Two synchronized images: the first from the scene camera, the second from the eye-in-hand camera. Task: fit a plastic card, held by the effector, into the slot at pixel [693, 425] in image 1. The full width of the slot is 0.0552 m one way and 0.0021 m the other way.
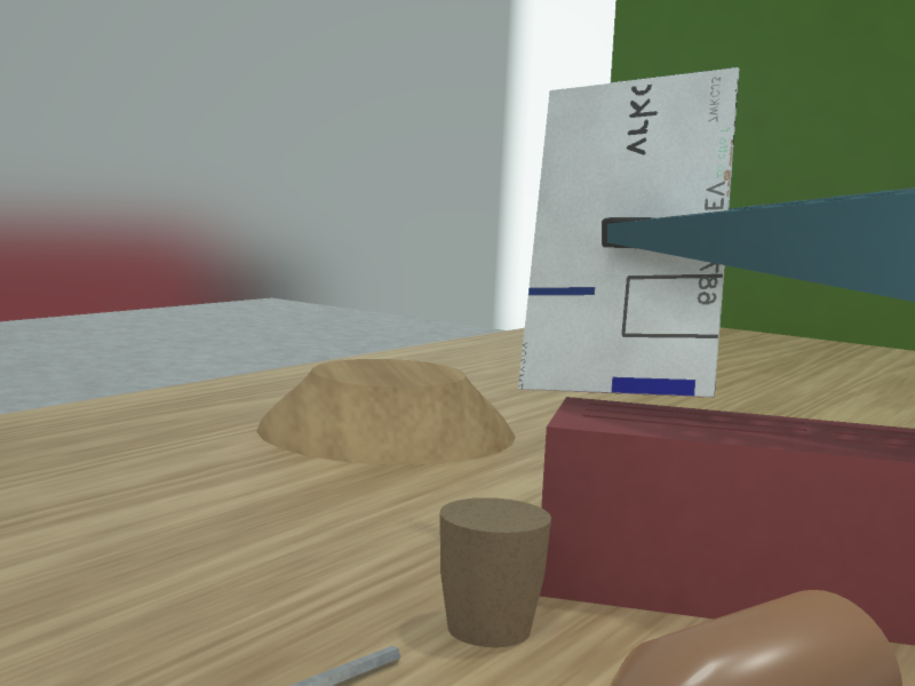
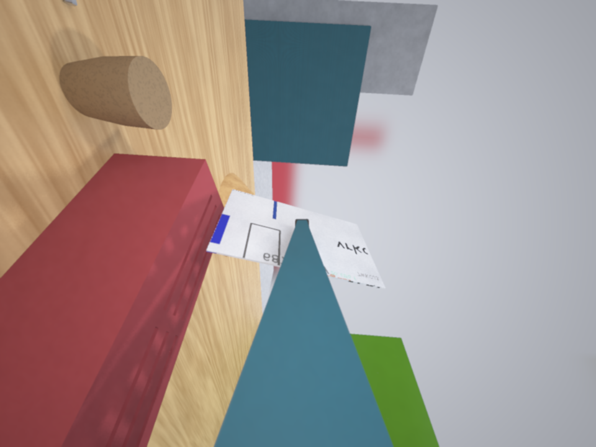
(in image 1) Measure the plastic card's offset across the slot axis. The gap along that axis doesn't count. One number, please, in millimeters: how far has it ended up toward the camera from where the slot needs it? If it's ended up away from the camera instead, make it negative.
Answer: -7.1 mm
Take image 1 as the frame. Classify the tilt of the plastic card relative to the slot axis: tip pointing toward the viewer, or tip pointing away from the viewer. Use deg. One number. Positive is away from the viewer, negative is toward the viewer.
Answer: -18
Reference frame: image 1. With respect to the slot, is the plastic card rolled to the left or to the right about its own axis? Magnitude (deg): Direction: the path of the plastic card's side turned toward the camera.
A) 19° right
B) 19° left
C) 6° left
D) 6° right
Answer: B
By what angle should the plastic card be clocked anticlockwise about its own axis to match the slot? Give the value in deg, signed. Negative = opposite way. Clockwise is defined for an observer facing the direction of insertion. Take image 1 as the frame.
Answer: 19
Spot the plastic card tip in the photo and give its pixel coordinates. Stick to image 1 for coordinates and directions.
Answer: (611,393)
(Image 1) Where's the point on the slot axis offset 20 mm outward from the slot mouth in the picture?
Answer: (700,346)
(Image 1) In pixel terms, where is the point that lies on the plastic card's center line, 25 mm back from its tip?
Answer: (620,298)
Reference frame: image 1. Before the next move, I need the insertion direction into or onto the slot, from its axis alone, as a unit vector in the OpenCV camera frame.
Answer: [-0.05, 0.99, 0.15]
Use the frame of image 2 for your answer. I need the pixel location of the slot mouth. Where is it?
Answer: (192,242)
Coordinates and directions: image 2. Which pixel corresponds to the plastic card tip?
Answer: (221,214)
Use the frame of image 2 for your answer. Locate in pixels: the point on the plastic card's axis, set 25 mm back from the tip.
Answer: (269,226)
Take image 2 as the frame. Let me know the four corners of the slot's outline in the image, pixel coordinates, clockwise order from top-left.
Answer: (211,194), (212,197), (166,310), (163,308)
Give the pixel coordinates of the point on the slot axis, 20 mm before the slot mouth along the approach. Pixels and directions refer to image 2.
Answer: (238,246)
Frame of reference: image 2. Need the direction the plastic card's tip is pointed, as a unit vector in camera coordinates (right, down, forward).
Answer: [-0.94, -0.25, -0.23]
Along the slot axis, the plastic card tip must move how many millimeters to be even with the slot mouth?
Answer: 5.1 mm
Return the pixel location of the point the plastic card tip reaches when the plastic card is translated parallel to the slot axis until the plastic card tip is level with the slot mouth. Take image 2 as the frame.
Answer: (211,213)
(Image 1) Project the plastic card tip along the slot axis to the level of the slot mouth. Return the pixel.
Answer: (610,412)
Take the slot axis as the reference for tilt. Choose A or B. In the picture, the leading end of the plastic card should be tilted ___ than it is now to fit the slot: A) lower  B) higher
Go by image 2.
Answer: A
